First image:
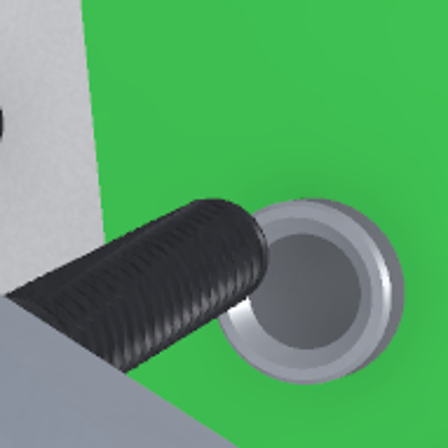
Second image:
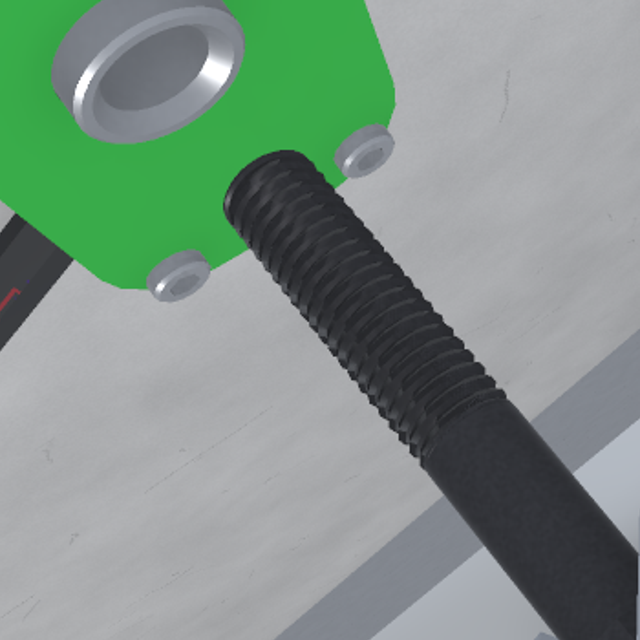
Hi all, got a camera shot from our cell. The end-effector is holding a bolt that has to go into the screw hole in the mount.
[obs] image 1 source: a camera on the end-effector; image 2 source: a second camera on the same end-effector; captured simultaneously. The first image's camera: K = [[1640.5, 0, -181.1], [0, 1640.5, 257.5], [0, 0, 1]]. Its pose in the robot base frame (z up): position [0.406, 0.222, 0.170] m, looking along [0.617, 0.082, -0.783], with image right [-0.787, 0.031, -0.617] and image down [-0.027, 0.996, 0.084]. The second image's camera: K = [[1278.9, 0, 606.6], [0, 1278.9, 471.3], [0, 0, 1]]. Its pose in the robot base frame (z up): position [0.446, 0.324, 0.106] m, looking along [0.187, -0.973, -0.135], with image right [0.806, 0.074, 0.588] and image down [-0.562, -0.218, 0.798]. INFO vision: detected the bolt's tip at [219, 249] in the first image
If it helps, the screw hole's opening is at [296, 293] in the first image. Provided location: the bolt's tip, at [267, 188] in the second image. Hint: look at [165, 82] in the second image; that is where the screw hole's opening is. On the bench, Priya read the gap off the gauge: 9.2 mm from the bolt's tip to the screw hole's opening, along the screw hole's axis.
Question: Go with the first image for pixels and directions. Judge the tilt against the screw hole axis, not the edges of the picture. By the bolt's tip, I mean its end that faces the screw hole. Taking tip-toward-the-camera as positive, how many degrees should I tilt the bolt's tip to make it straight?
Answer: -4.2 degrees
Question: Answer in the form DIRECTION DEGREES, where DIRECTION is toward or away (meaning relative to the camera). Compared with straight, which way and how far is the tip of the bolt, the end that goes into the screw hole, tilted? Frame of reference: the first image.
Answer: toward 4.2
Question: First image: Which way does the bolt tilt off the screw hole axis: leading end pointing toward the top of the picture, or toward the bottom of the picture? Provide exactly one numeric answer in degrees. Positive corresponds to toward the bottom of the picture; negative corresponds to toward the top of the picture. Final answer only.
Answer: -9.2
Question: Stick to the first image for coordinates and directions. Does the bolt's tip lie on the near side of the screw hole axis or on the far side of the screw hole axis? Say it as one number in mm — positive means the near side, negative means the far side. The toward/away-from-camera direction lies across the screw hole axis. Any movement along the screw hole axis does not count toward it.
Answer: -0.9
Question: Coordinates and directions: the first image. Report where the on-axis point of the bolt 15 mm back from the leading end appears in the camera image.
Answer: [114, 308]
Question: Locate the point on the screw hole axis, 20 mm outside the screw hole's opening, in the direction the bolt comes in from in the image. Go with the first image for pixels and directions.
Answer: [177, 324]
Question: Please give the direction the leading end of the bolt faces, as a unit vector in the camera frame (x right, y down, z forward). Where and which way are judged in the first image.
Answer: [0.63, -0.25, 0.74]
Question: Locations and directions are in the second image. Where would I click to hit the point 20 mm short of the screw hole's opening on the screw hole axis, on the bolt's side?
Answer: [316, 293]
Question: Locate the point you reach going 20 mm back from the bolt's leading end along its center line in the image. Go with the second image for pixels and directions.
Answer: [418, 374]
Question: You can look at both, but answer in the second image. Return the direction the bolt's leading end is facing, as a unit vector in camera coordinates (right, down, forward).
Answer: [-0.62, -0.73, 0.29]
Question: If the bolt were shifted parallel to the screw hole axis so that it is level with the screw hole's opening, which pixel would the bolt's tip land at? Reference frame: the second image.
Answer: [200, 95]
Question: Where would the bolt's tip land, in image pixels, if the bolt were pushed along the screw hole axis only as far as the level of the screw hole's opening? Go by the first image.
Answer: [271, 240]
